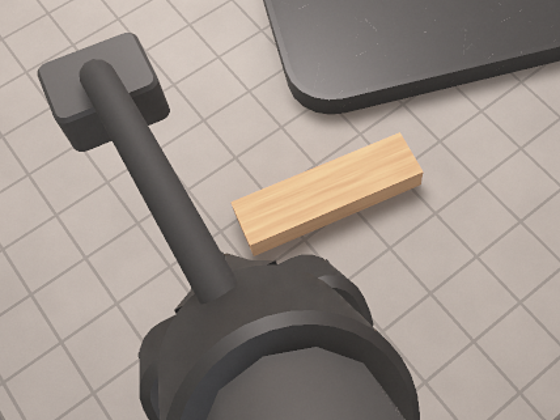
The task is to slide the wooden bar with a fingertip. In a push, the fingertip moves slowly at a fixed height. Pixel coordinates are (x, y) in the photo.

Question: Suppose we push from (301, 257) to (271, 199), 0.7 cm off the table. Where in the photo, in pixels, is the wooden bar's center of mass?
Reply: (328, 193)

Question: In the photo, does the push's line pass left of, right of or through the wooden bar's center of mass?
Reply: Left of it

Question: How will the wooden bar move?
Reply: It slides, and turns clockwise by about 25° (seen from above).
